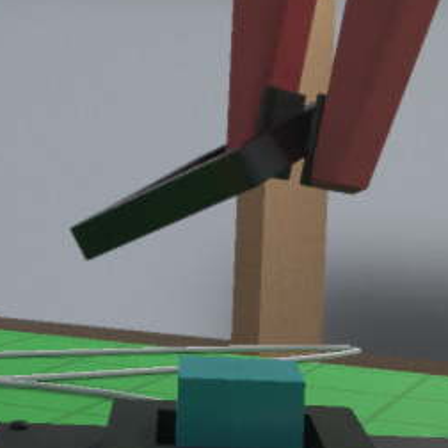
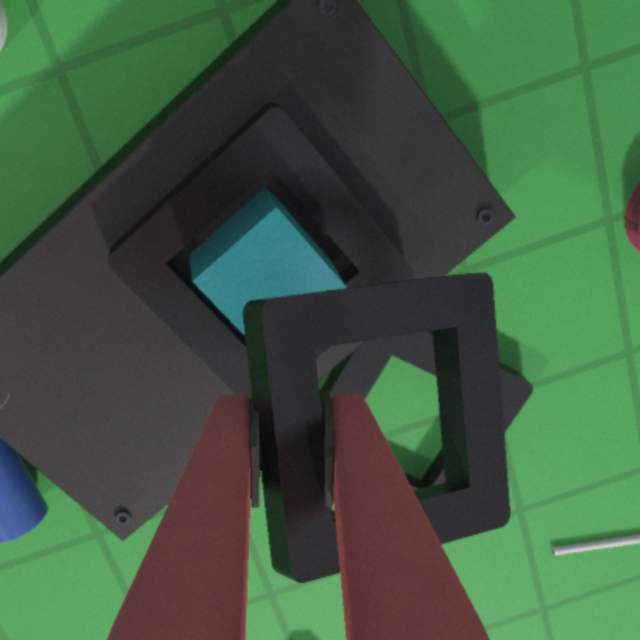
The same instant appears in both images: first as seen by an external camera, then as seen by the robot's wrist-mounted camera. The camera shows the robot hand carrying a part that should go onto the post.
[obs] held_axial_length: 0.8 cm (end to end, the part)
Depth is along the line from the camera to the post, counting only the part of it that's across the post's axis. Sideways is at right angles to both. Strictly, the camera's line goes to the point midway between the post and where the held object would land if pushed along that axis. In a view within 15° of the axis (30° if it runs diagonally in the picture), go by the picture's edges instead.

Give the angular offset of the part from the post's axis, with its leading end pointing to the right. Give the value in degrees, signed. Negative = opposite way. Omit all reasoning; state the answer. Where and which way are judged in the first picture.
29
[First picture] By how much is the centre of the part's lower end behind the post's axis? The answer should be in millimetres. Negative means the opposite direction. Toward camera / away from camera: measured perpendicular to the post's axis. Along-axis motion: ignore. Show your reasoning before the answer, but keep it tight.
The first picture: leading end at [233, 185], post at [239, 368]
The second picture: leading end at [373, 418], post at [270, 284]
Let g be the gap along the axis, d the offset away from the first picture's camera, and s the offset to the right in the first picture
s ≈ -2.5 mm
In the first picture it looks 37.4 mm out along the axis: 0.98 g + 0.17 d = 37.4
In the second picture it looks 30.3 mm out along the axis: 0.33 g + 0.9 d + 0.29 s = 30.3
Solving: g = 34.4 mm, d = 21.9 mm
Answer: 21.9
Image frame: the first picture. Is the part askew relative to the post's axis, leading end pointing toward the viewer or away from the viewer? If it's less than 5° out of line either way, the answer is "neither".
neither
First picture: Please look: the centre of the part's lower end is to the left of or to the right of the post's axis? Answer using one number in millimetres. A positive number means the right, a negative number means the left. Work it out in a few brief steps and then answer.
Leading end at [233, 185], post at [239, 368]
Gap along the axis ≈ 34.0 mm
Pushed straight on, it lands at [227, 349]
Its miss has a component of 12.4 px to the left
Scale that way ≈ 5.02 px/mm
Offset = 12.4 / 5.02 = 2.5 mm
Answer: -2.5
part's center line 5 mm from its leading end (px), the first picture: [222, 163]
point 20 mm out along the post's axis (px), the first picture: [243, 264]
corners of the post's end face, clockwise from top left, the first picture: [178, 355], [294, 360], [305, 381], [178, 377]
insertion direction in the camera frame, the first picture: [-0.04, 1.00, 0.05]
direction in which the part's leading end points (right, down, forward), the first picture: [0.45, 0.89, 0.05]
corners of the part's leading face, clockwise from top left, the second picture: [240, 301], [466, 273], [486, 518], [272, 576]
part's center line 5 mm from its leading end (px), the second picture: [388, 420]
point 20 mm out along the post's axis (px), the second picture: [282, 316]
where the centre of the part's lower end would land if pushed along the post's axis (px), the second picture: [340, 351]
